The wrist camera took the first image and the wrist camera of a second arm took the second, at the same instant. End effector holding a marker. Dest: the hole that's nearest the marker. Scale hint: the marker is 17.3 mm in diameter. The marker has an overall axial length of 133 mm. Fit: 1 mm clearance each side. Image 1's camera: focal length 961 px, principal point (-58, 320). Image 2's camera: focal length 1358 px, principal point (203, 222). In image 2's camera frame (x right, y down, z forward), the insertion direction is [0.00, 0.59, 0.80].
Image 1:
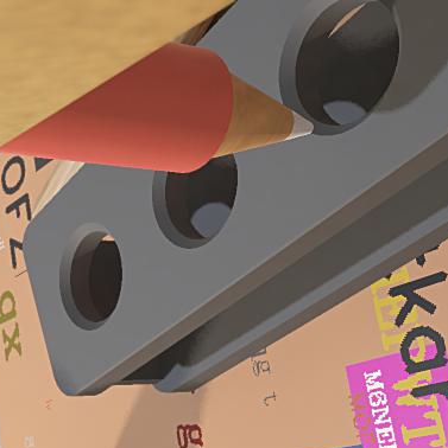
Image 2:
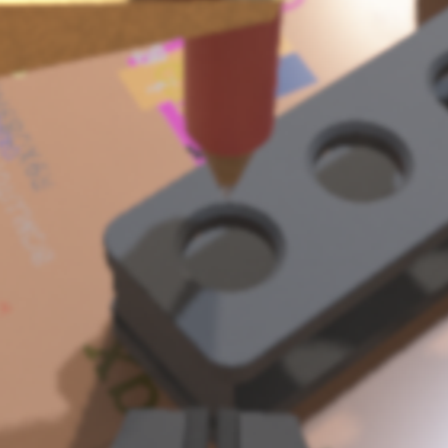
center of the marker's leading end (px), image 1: (309, 128)
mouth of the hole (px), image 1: (336, 59)
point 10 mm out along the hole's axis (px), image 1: (287, 51)
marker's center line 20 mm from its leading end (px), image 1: (206, 113)
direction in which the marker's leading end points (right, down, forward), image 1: [0.90, 0.02, 0.45]
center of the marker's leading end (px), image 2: (226, 195)
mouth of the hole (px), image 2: (229, 247)
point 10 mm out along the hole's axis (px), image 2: (230, 217)
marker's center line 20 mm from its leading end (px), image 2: (228, 131)
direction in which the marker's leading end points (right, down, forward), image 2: [-0.01, 0.59, 0.81]
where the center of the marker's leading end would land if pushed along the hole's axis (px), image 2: (226, 205)
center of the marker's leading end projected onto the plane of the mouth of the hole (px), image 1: (325, 130)
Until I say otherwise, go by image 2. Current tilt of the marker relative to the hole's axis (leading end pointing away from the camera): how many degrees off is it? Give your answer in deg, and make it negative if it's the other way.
1
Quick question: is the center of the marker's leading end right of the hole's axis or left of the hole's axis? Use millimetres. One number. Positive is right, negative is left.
-0.9
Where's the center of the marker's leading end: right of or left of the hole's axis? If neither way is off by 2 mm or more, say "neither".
neither
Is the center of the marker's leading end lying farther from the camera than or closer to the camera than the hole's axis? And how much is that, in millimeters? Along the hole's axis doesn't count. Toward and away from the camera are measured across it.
10.4 mm farther
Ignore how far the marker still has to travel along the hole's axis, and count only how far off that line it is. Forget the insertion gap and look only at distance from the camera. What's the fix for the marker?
Move it toward the camera.
